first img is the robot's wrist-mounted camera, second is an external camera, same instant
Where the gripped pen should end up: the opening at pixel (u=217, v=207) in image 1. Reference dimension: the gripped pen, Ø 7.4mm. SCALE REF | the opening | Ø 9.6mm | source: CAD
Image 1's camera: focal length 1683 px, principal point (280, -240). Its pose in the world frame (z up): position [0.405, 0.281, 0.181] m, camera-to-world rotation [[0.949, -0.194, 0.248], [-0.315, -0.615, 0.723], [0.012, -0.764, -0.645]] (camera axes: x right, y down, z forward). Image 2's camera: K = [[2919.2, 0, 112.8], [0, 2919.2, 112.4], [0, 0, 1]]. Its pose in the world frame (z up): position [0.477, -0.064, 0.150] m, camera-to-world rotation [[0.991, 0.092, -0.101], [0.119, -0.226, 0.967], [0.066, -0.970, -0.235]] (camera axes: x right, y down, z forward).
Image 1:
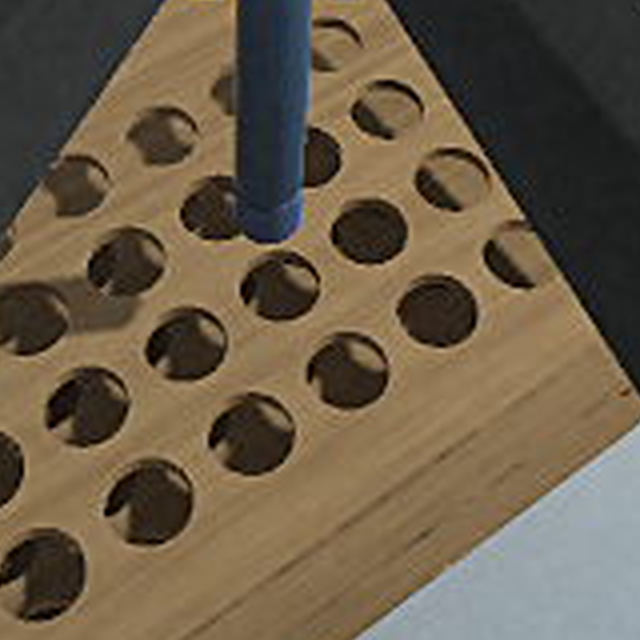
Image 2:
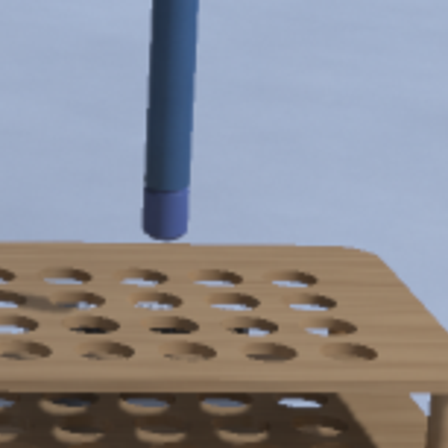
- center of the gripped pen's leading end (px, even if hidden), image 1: (267, 219)
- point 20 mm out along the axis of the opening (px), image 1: (215, 104)
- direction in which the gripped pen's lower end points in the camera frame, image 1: [-0.02, 0.71, 0.70]
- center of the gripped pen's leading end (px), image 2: (164, 235)
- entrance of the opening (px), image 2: (154, 300)
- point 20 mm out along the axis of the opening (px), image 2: (163, 184)
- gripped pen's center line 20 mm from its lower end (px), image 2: (170, 117)
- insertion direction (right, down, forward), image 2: [-0.07, 0.97, 0.24]
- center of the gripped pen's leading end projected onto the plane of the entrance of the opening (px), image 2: (157, 325)
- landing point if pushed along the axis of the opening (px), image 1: (266, 295)
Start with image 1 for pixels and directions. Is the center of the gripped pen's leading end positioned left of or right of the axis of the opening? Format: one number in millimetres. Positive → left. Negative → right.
-5.8
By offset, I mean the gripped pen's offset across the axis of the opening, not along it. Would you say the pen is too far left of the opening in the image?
No
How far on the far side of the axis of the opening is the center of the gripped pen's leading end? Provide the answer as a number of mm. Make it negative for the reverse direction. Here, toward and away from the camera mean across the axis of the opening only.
-12.3
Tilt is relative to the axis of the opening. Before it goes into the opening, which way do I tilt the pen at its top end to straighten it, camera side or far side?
Far side
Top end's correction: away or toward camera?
away
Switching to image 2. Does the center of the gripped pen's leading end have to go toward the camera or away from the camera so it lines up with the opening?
away
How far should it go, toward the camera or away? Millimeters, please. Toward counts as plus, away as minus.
-13.6 mm
